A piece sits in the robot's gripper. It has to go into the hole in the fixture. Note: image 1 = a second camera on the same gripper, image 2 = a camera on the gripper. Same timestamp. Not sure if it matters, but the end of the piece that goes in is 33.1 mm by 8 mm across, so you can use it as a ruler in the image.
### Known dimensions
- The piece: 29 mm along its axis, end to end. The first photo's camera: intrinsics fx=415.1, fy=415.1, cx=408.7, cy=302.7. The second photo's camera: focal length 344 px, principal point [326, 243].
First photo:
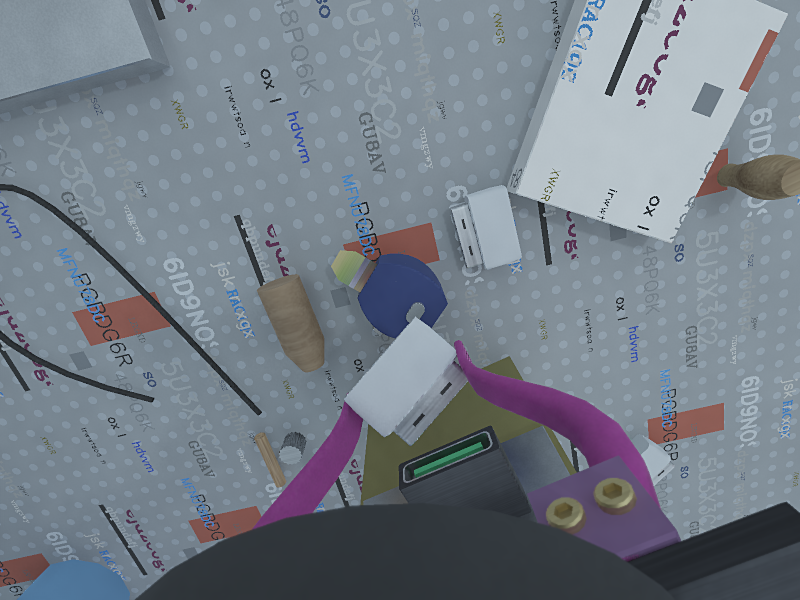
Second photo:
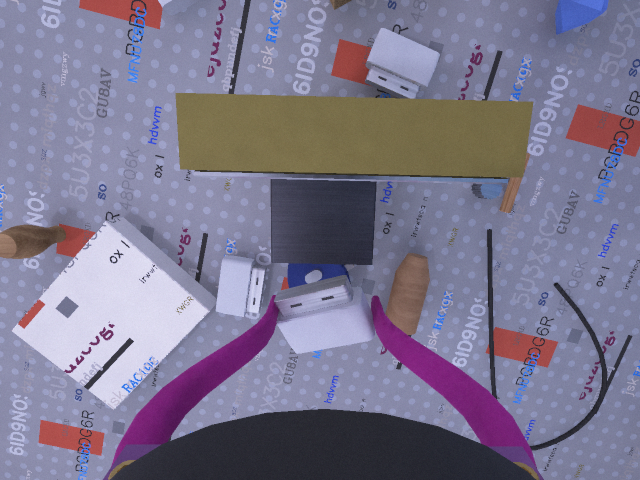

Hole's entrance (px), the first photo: [446, 456]
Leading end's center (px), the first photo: [440, 409]
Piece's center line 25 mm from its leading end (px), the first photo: [388, 364]
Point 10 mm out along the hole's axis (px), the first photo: [434, 436]
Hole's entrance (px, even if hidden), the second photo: [322, 259]
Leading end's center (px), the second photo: [309, 288]
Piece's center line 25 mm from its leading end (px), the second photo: [331, 330]
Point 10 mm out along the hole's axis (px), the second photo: [321, 283]
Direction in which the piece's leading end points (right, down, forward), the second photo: [-0.37, -0.82, -0.42]
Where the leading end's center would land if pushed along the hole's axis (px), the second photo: [309, 255]
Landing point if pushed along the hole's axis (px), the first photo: [456, 438]
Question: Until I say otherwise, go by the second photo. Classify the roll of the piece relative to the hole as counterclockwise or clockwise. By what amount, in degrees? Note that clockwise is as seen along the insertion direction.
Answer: Counterclockwise, 12°
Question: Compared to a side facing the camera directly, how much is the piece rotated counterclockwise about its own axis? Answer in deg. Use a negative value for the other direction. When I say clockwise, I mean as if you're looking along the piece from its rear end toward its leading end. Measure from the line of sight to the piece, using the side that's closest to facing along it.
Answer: 26
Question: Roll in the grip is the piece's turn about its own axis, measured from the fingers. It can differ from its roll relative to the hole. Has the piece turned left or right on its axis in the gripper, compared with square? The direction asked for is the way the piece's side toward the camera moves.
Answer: Left
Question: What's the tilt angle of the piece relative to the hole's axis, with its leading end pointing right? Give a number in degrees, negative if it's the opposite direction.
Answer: -24
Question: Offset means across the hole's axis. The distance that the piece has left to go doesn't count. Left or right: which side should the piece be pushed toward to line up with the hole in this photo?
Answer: right
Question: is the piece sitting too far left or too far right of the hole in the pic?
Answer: too far left
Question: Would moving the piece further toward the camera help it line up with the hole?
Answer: Yes
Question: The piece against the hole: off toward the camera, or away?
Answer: away
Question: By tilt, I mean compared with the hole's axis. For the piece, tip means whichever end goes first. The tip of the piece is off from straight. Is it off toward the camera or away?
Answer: toward
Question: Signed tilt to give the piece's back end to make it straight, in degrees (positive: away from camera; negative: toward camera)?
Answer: -15°
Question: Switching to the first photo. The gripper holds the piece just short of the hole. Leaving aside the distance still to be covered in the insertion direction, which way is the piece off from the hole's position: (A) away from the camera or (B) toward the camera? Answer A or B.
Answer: A
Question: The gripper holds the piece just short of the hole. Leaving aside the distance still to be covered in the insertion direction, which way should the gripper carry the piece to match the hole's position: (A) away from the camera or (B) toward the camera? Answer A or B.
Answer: B
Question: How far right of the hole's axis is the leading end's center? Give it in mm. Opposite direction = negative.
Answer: 6.5
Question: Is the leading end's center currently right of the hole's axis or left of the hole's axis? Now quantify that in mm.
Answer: Right, 6.5 mm
